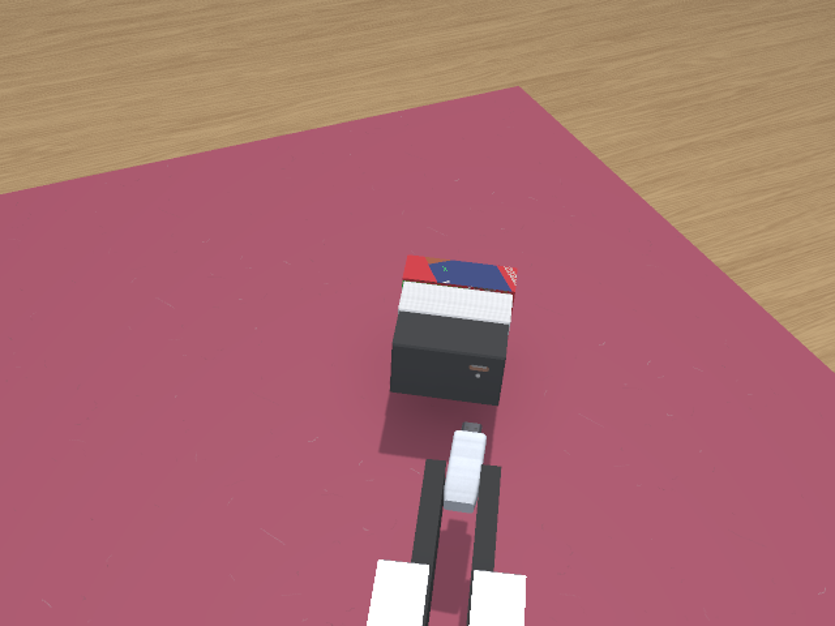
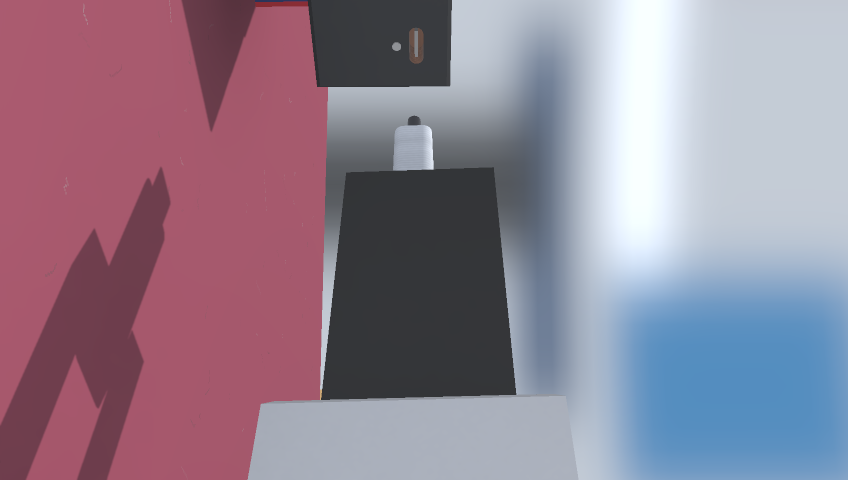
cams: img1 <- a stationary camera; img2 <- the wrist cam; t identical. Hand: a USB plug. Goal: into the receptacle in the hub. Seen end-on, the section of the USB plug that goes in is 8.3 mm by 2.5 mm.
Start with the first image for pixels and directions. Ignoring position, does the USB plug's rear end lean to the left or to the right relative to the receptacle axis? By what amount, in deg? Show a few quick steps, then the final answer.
Tip at [472, 424]
30 mm back along its center line: [463, 480]
If it were straight, that would be at [465, 480]
The difference has a component of 2.8 px to the left
At about 2.54 px/mm, that's 2.8 / 2.54 = 1.1 mm
Its rear end leans asin(1.1 / 30) = 2° that way, so its tip points to the right
Final answer: Left, 2°
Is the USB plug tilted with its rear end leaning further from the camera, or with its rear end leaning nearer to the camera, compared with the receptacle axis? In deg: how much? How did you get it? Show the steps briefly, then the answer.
If it were straight, the USB plug would be seen about 48° from end-on
It's seen about 48° from end-on
Its rear end leans 48 - 48 = 0°
Final answer: 0°
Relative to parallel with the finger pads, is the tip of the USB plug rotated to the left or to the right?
Right
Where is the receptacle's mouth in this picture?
[478, 368]
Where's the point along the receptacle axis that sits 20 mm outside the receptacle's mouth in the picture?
[475, 400]
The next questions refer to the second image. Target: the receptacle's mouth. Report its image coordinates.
[416, 45]
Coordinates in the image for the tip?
[415, 133]
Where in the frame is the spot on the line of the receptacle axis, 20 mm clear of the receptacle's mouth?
[415, 94]
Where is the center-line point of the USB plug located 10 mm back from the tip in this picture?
[414, 163]
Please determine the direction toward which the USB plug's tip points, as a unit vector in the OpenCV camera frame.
[0.00, -0.65, 0.76]
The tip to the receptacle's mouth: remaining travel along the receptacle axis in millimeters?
33.6 mm
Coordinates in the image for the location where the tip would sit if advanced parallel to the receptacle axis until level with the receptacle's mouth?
[416, 45]
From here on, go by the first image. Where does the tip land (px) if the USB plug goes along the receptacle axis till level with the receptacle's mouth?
[478, 368]
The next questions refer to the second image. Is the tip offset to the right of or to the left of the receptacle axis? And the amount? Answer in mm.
0.0 mm
